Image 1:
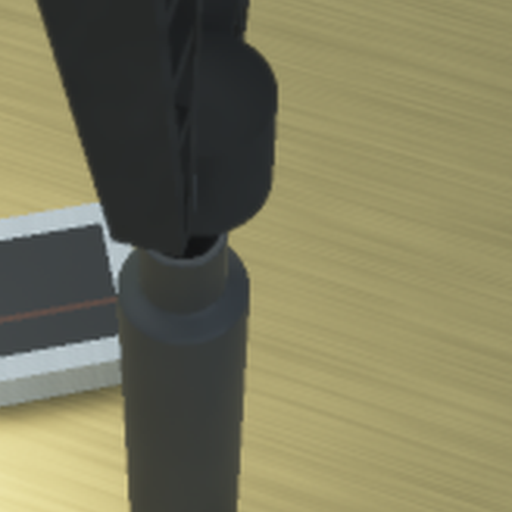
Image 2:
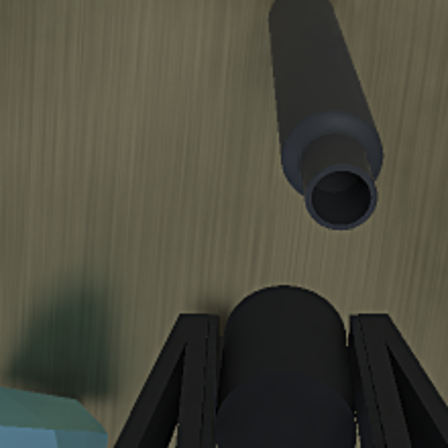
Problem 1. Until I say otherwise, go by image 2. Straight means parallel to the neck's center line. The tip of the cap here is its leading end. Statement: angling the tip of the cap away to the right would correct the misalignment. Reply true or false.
false
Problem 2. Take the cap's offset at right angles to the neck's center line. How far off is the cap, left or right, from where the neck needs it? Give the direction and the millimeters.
11.4 mm left
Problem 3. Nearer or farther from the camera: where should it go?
nearer
